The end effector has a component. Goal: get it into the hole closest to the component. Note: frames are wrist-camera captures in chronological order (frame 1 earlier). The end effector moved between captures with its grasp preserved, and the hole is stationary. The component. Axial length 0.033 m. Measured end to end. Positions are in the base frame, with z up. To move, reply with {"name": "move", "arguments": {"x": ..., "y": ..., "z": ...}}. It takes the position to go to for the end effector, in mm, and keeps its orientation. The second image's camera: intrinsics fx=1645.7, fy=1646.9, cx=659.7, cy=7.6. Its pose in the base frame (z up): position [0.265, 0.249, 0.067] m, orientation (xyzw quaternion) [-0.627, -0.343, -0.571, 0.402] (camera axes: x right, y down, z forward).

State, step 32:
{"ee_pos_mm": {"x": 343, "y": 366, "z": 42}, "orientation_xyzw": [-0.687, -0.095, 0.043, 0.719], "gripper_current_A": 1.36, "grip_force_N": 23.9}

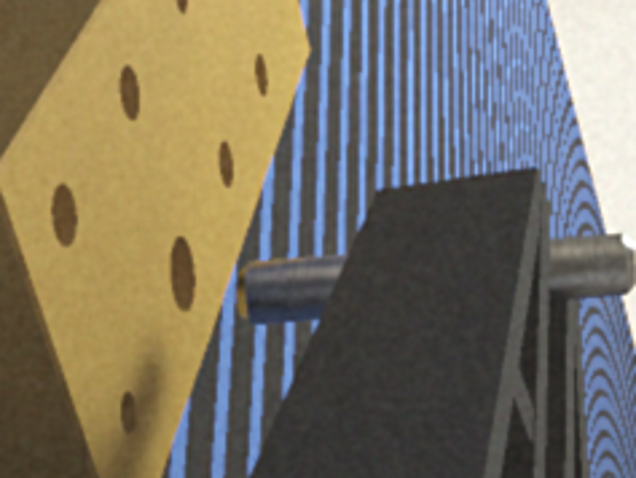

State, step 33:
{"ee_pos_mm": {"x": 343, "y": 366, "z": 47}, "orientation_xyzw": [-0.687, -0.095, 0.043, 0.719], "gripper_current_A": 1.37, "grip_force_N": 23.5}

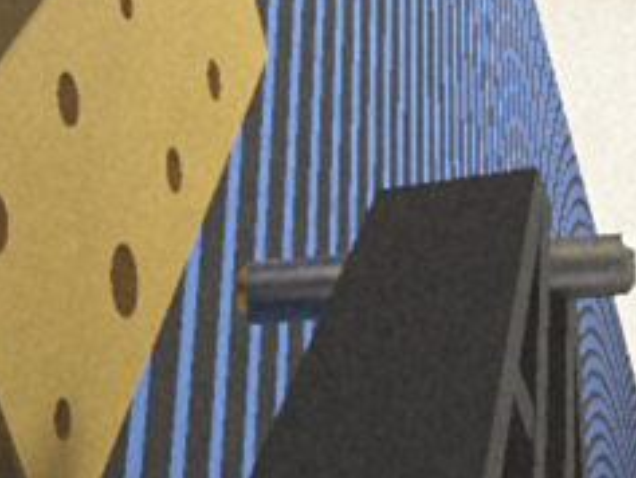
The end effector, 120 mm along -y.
{"name": "move", "arguments": {"x": 343, "y": 246, "z": 47}}
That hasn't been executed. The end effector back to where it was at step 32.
{"name": "move", "arguments": {"x": 343, "y": 366, "z": 42}}
